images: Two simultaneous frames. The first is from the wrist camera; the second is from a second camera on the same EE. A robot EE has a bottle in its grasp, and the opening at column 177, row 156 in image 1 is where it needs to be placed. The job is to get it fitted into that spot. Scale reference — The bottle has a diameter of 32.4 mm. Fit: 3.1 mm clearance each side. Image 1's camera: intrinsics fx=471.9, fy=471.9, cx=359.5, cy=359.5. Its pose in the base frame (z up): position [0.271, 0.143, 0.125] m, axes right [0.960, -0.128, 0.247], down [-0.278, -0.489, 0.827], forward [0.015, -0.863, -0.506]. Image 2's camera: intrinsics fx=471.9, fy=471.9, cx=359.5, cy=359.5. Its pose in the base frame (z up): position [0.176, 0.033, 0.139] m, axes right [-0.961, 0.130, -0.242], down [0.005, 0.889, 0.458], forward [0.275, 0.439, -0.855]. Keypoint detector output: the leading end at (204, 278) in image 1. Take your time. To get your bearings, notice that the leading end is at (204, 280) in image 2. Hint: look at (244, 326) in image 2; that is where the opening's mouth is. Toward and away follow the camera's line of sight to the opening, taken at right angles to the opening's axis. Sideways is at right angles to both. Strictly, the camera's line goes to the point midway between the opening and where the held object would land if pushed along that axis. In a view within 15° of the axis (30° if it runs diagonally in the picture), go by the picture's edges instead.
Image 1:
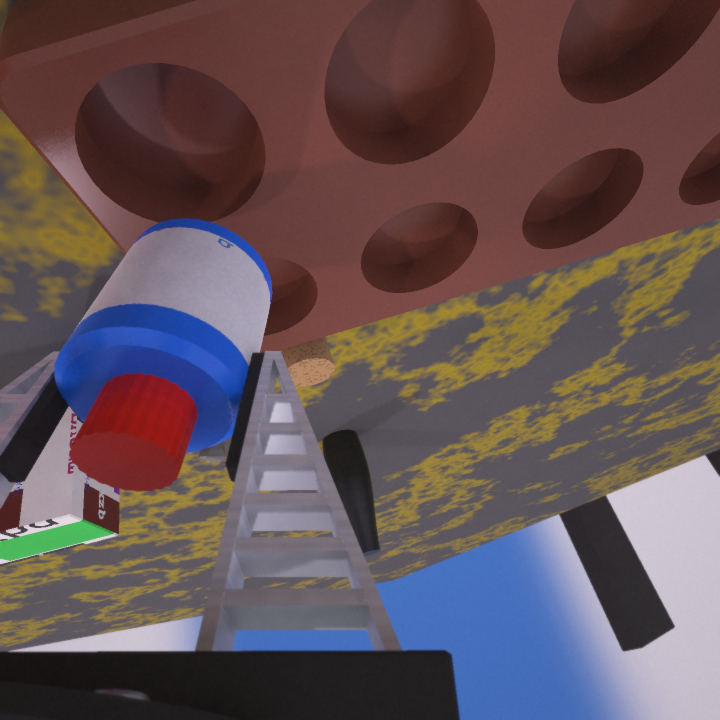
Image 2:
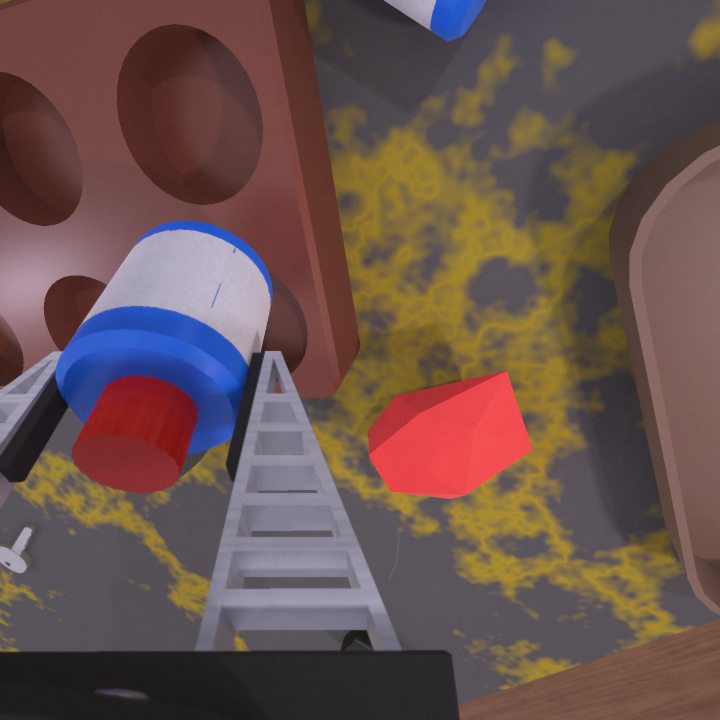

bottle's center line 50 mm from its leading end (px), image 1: (129, 455)
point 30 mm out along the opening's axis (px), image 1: (185, 253)
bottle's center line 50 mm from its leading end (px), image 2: (130, 457)
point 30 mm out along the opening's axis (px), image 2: (187, 377)
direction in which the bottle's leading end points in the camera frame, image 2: [0.00, -0.69, 0.73]
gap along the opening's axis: 1.80 cm
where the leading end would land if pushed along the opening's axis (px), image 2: (239, 259)
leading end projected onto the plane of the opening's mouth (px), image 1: (198, 226)
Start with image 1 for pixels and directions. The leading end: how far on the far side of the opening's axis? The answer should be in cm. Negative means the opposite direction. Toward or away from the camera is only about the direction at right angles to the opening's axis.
1.96
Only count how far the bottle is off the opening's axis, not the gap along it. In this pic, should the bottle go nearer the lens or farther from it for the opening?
Nearer
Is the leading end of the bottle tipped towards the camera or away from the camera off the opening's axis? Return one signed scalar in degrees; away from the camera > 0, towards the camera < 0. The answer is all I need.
12
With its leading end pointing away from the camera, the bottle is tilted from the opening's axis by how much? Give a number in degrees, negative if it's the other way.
12
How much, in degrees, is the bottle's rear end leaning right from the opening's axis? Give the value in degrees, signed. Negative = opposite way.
-17
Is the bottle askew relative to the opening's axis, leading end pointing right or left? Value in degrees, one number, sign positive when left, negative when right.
-17
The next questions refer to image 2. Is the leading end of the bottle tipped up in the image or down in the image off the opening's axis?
up
